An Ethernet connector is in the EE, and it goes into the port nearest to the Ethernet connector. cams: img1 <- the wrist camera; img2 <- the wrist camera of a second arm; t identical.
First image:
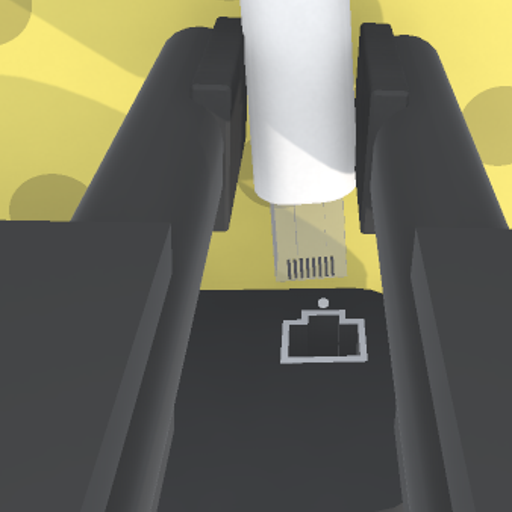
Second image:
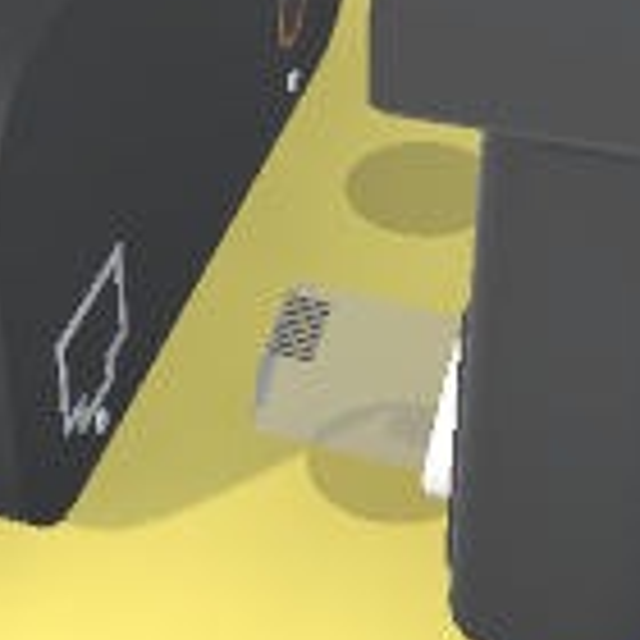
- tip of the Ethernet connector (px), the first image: (311, 268)
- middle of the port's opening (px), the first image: (323, 340)
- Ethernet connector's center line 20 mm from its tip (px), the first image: (304, 156)
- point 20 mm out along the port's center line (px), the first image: (326, 240)
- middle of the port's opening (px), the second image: (92, 340)
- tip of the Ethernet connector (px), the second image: (270, 354)
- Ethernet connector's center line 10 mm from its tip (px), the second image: (387, 381)
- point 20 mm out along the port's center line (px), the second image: (318, 387)
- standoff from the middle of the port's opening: 15.1 mm
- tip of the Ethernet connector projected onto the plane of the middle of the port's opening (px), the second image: (102, 318)
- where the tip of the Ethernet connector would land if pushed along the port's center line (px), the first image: (310, 342)
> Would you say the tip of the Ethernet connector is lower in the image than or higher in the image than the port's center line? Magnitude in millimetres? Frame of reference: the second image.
1.8 mm higher
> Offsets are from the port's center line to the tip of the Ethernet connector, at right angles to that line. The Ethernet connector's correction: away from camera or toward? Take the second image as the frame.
Toward the camera.
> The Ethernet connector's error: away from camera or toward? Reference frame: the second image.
Away from the camera.
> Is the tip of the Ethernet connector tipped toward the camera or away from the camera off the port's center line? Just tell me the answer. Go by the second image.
toward
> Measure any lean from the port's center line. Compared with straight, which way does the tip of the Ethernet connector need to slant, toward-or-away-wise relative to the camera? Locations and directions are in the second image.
Away from the camera
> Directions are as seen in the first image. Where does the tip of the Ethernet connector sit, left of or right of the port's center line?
left
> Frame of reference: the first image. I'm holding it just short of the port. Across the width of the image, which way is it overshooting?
To the left.
